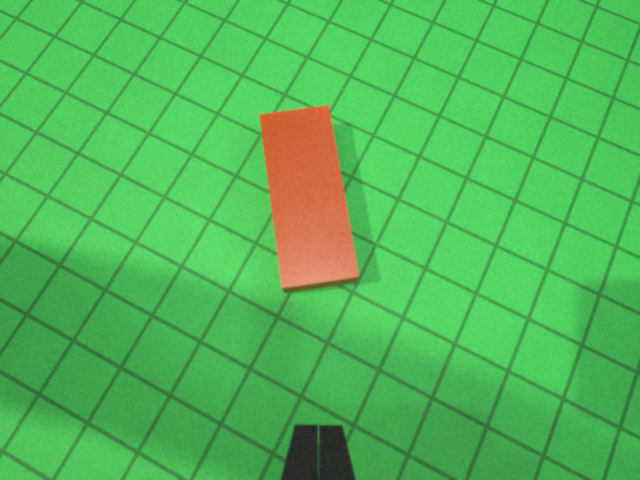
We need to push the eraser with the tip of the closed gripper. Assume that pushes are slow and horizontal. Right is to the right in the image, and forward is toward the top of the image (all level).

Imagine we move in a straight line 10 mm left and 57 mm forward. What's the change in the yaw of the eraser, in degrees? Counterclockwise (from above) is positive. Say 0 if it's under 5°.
-12

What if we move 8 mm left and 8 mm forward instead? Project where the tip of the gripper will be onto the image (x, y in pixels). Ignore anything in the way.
(290, 409)
